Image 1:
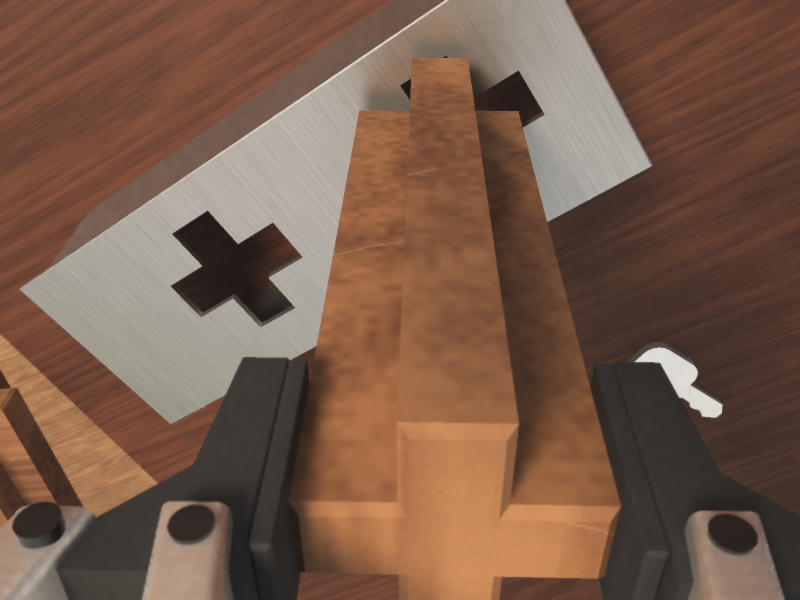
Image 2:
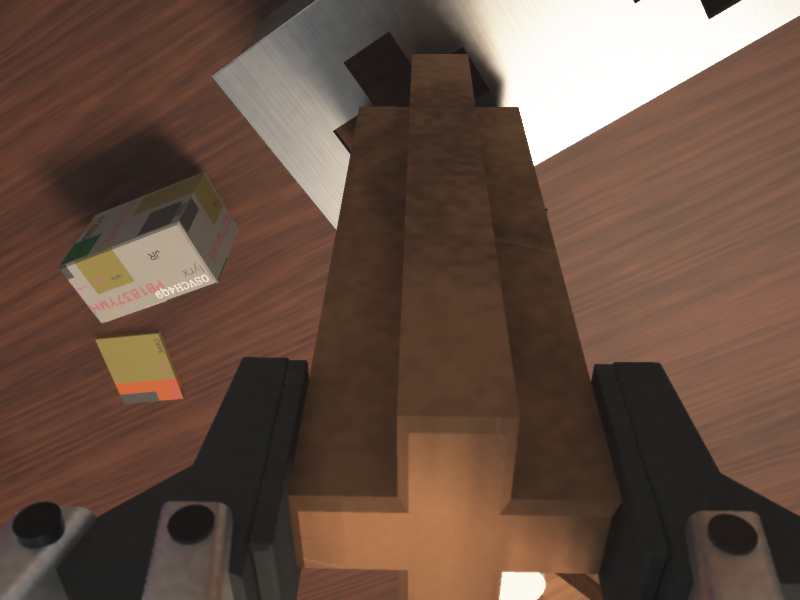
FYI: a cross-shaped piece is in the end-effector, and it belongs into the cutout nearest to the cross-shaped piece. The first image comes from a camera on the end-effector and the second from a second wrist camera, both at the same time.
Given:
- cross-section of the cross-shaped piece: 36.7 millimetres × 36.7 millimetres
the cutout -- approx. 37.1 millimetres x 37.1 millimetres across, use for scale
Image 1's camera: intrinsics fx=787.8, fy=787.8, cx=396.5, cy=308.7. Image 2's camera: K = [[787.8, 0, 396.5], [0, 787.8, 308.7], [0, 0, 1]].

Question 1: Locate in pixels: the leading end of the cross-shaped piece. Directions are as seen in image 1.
(437, 133)

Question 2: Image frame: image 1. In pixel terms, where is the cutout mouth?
(464, 133)

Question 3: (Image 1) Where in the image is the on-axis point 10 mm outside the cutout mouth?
(466, 150)

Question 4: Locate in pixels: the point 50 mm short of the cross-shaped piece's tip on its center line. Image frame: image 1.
(441, 241)

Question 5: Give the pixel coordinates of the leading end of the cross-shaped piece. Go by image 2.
(437, 130)

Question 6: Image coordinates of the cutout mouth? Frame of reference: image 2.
(410, 112)

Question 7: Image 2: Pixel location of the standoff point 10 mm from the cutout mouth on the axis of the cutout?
(409, 128)

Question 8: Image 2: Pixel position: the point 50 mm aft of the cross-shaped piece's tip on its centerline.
(441, 237)

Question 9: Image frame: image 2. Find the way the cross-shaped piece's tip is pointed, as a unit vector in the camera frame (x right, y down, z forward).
[0.03, -0.58, 0.82]

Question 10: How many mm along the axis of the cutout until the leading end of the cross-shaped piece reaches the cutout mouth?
5.5 mm

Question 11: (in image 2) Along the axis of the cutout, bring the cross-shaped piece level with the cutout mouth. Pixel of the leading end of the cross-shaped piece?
(437, 121)

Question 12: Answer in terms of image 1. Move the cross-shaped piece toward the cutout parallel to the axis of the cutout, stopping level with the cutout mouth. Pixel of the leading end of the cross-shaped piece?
(437, 124)

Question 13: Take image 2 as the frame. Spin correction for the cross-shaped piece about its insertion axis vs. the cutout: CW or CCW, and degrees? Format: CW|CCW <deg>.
CCW 34

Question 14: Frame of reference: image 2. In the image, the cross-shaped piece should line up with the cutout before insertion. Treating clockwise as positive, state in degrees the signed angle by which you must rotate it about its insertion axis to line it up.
-34°

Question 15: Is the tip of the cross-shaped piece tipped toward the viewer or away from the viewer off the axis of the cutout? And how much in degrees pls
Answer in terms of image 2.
0 degrees

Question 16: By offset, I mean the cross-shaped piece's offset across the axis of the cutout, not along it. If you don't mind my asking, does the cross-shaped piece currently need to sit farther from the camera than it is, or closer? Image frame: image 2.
closer

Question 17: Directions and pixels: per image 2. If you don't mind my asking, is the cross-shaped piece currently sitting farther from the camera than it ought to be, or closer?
farther

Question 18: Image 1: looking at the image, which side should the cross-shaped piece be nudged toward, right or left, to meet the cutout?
right

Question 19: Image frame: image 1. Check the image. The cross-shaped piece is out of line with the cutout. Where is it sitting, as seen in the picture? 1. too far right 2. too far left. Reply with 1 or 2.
2

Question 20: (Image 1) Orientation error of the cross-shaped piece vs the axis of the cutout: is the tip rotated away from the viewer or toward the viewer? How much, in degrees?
0 degrees

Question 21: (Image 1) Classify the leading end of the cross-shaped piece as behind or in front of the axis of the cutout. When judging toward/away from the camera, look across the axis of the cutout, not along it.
In front
